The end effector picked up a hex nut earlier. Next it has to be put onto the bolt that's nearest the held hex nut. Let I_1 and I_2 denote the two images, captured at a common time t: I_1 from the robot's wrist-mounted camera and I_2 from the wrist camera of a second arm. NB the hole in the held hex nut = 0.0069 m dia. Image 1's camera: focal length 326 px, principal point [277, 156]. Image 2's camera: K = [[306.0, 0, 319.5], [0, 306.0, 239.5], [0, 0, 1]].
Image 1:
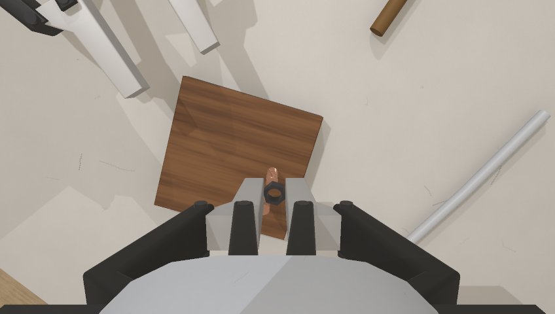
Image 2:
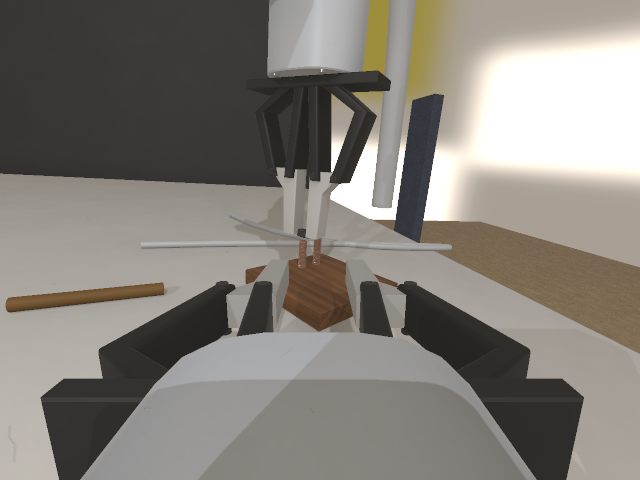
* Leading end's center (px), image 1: [275, 190]
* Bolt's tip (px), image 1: [271, 183]
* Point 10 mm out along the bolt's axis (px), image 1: [271, 189]
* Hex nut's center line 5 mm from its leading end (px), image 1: [274, 195]
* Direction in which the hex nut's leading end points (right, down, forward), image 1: [0.06, -0.34, 0.94]
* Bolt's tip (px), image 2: [303, 240]
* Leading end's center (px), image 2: [304, 236]
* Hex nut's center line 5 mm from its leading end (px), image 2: [305, 230]
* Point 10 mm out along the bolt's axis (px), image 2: [304, 227]
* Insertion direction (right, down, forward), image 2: [-0.08, 0.96, 0.26]
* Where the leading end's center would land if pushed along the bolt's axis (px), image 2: [304, 239]
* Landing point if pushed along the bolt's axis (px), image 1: [275, 189]
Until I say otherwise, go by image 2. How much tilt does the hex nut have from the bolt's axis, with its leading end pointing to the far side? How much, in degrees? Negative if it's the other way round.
-4
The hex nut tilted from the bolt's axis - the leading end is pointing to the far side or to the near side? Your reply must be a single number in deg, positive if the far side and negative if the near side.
-4
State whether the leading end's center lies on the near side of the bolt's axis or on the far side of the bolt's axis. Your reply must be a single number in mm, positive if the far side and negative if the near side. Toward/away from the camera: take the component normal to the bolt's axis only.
3.5
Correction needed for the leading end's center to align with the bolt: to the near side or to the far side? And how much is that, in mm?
Near side, 3.5 mm
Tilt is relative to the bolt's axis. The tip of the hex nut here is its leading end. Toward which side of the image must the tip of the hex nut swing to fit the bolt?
Right
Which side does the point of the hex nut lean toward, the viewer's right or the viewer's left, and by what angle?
The viewer's left, 7°
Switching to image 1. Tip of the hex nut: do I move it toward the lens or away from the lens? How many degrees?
Away from the lens, 7°
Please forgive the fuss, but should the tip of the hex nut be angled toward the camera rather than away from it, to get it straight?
No
